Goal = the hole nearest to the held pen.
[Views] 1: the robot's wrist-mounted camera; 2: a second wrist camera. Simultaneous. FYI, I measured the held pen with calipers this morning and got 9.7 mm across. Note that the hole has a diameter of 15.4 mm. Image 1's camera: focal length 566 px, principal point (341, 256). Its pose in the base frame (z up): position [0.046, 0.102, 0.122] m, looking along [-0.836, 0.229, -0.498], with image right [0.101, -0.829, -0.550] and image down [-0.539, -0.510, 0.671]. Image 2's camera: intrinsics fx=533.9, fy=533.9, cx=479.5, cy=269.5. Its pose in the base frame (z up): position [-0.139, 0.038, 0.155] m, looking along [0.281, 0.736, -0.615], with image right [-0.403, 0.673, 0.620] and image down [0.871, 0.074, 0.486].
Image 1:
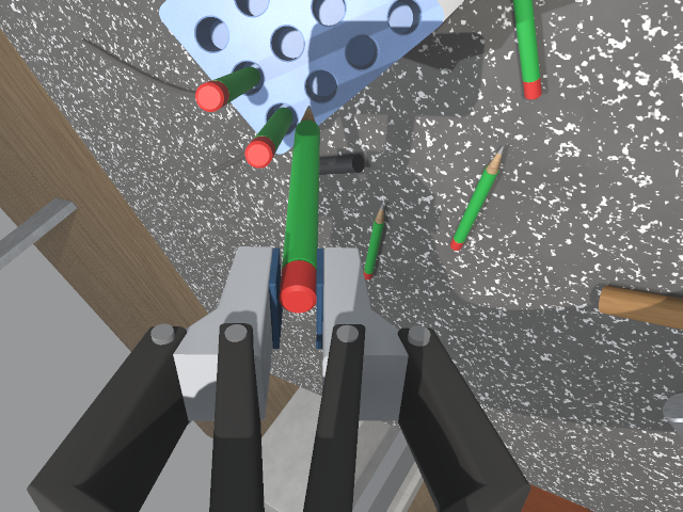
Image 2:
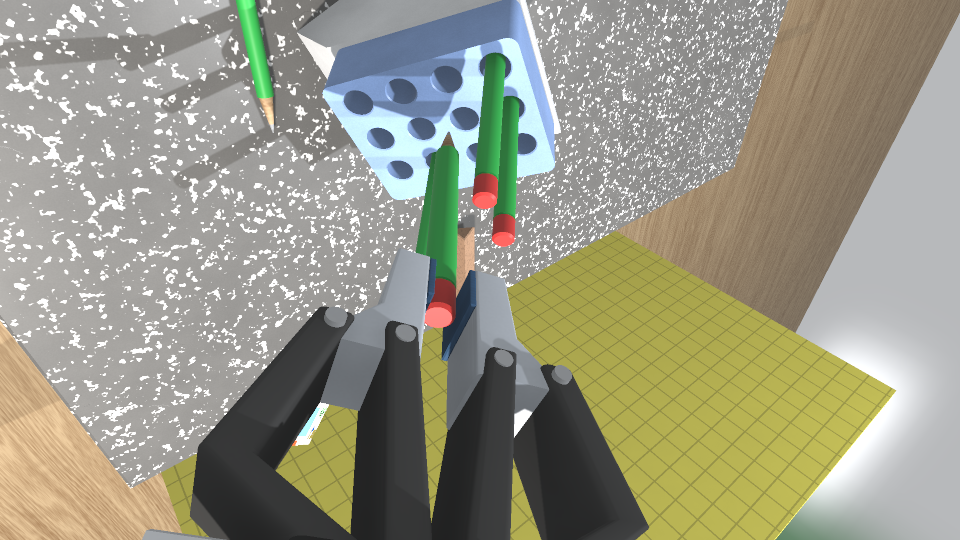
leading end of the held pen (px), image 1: (309, 106)
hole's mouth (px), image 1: (321, 86)
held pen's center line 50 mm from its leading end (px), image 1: (305, 166)
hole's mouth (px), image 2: (446, 80)
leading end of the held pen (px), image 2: (448, 132)
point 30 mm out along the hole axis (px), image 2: (440, 120)
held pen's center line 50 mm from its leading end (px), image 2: (445, 189)
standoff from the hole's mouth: 41 mm
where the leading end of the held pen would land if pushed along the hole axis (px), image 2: (456, 75)
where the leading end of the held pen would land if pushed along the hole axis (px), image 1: (313, 96)
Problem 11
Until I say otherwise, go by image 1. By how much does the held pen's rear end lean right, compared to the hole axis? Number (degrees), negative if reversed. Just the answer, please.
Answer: 1.1
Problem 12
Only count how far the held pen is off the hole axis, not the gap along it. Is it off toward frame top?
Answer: No
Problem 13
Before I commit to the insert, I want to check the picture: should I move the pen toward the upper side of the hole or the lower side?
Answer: Move it toward the upper side in the picture.
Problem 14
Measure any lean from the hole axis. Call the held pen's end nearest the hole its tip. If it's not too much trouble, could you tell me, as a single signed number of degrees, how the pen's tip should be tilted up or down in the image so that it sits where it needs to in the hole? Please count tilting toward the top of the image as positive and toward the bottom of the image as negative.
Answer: -17.1°
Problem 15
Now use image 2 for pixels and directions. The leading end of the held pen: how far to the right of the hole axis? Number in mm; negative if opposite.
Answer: 5
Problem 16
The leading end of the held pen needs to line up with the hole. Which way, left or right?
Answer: left
